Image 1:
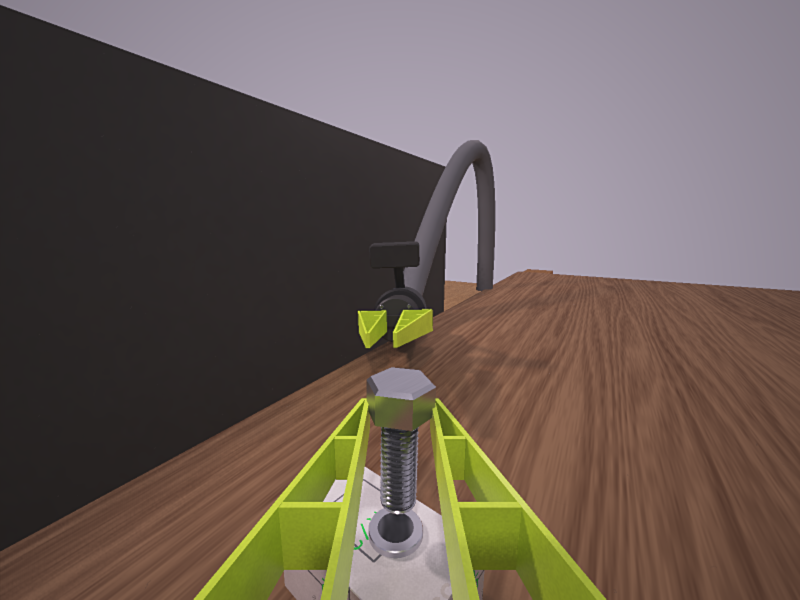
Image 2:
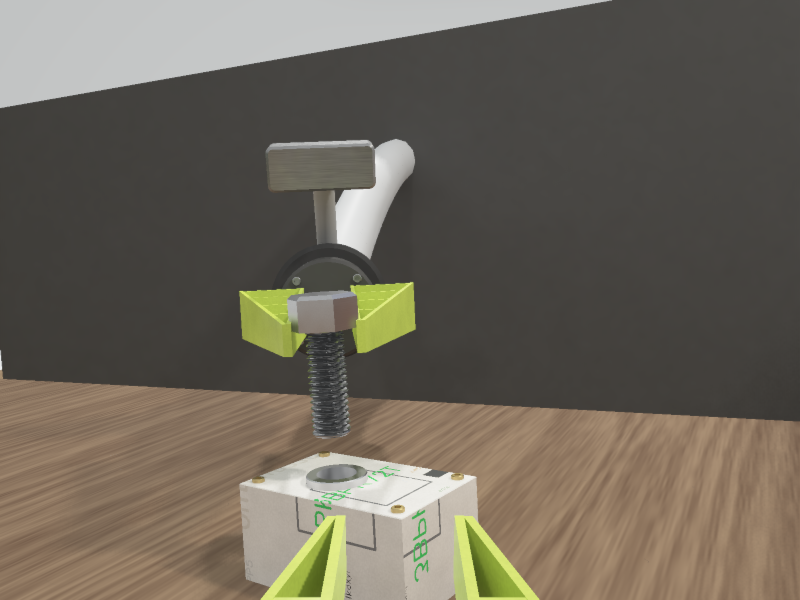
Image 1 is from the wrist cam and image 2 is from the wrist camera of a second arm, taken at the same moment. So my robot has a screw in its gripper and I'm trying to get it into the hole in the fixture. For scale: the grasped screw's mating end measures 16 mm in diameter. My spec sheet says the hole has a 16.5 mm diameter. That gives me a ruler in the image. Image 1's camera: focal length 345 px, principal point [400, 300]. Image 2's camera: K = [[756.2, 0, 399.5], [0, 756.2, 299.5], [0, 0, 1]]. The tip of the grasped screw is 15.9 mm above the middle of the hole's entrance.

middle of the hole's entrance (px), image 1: [395, 526]
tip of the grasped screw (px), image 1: [398, 500]
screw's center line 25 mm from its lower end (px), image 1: [399, 450]
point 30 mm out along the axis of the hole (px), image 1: [395, 469]
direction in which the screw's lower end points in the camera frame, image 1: [-0.02, 0.98, 0.21]
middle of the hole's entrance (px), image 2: [336, 473]
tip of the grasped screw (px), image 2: [331, 433]
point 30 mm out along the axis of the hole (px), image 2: [332, 400]
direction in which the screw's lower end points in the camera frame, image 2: [0.07, 0.99, 0.09]
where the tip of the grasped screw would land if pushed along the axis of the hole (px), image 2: [334, 471]
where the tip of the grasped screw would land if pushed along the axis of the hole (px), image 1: [398, 530]
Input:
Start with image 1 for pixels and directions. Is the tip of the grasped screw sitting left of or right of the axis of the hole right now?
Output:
right
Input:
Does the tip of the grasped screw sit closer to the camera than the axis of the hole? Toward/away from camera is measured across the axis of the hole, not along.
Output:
yes
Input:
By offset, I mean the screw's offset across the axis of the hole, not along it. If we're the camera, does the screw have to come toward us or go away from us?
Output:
away from us
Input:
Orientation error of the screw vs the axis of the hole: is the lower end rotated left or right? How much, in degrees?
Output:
1° left
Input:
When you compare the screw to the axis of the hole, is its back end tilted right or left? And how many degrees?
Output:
1° right
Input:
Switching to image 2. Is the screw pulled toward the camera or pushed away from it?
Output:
pushed
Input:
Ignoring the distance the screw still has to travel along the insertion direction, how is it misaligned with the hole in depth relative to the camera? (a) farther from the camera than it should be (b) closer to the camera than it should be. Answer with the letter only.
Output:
a
